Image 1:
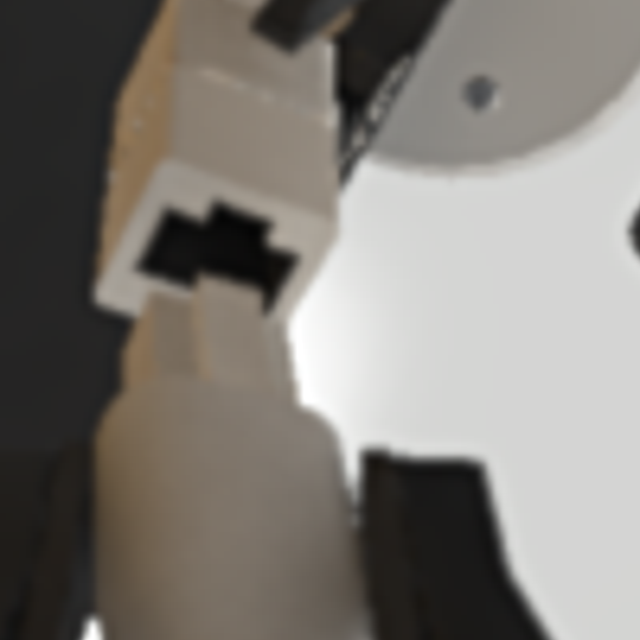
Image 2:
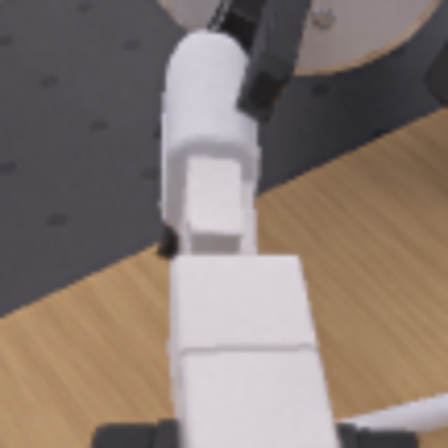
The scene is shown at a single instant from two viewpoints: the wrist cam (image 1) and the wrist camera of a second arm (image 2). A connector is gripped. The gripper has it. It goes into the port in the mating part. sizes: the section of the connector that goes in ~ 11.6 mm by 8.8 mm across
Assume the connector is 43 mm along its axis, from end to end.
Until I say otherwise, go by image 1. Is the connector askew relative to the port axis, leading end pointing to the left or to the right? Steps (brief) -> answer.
Leading end at (207, 336)
30 mm back along its center line: (232, 583)
If it were straight, that would be at (195, 595)
The difference has a component of 36.3 px to the right
At about 14.82 px/mm, that's 36.3 / 14.82 = 2.4 mm
Its rear end leans asin(2.4 / 30) = 5° that way, so its leading end points to the left
So: Left
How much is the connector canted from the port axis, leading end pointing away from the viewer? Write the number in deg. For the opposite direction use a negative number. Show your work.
Leading end at (207, 336)
30 mm back along its center line: (232, 583)
If it were straight, that would be at (195, 595)
The difference has a component of 12.2 px toward the viewer
At about 10.63 px/mm, that's 12.2 / 10.63 = 1.1 mm
Its rear end leans asin(1.1 / 30) = 2° that way, so its leading end points away from the viewer
So: 2
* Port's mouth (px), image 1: (217, 263)
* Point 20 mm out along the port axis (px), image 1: (211, 412)
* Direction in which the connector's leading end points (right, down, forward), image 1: [-0.16, -0.57, 0.81]
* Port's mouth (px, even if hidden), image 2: (232, 306)
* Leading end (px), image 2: (211, 266)
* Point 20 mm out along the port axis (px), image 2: (219, 209)
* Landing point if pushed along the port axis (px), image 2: (216, 306)
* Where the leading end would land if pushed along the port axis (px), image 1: (209, 282)
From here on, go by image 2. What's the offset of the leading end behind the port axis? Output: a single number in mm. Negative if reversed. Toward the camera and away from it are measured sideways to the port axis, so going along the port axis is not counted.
-0.5
